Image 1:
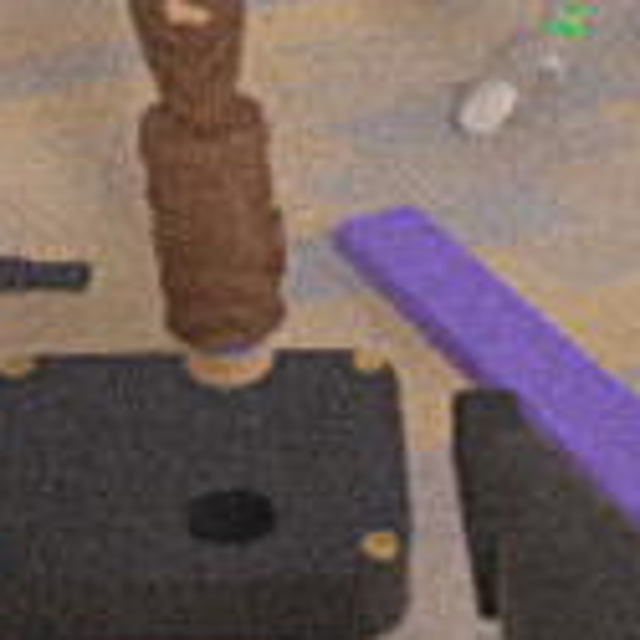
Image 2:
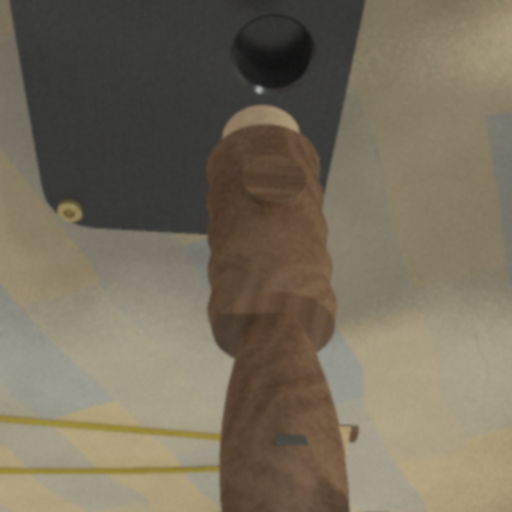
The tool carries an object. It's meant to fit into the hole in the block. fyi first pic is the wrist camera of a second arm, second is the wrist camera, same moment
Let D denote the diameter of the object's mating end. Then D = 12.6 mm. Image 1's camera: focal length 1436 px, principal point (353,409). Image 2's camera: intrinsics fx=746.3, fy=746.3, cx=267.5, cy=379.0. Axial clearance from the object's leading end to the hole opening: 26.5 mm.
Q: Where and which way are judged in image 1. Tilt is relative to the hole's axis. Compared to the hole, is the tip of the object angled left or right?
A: Right.
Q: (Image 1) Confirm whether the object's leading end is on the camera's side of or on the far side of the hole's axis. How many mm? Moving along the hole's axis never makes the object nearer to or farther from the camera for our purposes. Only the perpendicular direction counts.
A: 2.9 mm to the far side
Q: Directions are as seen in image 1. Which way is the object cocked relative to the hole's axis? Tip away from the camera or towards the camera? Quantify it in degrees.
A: 1° away
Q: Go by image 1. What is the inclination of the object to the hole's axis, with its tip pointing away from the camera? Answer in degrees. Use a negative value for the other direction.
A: 1
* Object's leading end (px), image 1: (230,362)
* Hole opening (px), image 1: (230,513)
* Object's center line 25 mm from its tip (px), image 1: (213,213)
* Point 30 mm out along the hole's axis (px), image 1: (218,354)
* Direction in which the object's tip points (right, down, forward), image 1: [0.05, 0.80, 0.60]
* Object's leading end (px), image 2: (261,136)
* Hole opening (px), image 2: (273,56)
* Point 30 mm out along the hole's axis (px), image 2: (279,159)
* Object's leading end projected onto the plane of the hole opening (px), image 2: (257,47)
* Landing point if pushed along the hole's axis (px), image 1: (240,500)
